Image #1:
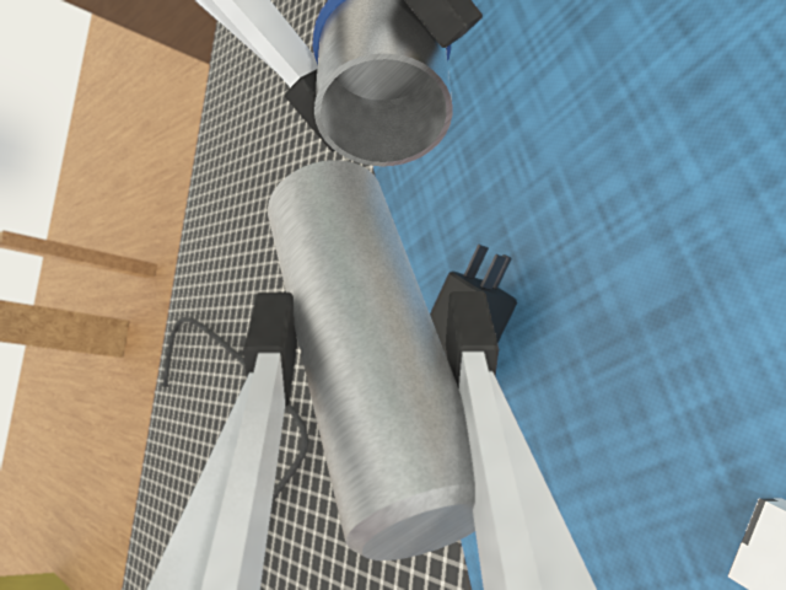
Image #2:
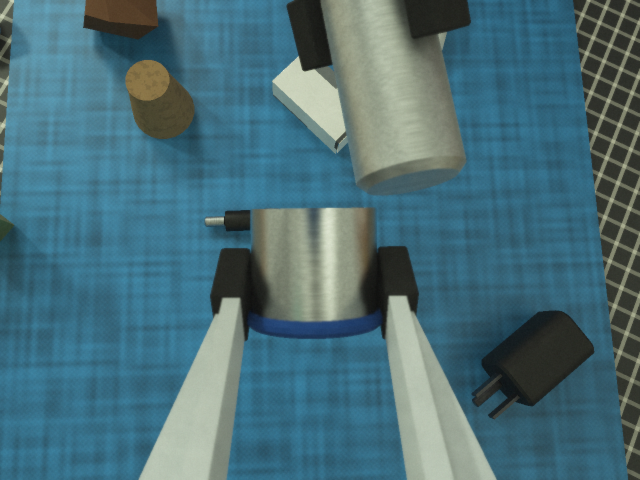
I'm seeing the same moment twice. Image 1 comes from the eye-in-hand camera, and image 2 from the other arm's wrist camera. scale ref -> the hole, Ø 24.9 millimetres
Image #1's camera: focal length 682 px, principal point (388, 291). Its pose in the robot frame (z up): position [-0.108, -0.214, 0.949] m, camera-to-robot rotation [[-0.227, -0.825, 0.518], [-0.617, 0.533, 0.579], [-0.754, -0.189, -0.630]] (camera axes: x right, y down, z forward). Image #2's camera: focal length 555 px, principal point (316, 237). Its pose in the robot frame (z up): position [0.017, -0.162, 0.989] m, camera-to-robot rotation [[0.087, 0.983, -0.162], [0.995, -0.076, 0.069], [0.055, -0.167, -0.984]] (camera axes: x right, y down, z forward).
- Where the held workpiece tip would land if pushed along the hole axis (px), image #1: (324, 181)
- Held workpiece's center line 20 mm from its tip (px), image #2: (394, 97)
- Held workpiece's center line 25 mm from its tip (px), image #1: (351, 288)
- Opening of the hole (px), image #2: (313, 208)
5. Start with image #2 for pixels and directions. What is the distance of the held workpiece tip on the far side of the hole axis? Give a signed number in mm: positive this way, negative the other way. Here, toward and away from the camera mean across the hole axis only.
4.2
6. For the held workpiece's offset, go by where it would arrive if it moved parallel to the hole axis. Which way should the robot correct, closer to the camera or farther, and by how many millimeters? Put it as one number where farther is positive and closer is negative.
-4.2 mm
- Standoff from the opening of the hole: 5.3 mm
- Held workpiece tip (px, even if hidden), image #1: (323, 198)
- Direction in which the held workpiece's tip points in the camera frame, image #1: [-0.27, -0.77, 0.58]
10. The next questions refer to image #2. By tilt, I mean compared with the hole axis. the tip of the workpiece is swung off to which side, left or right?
right
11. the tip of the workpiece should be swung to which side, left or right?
left
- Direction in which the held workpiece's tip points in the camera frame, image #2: [0.18, 0.97, -0.14]
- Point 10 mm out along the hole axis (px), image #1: (384, 148)
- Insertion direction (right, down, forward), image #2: [0.01, 1.00, 0.05]
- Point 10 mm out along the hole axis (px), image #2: (313, 161)
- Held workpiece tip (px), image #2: (412, 182)
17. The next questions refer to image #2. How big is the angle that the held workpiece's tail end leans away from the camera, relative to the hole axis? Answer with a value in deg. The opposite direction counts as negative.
10
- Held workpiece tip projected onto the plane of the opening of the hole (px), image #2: (412, 207)
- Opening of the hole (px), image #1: (383, 114)
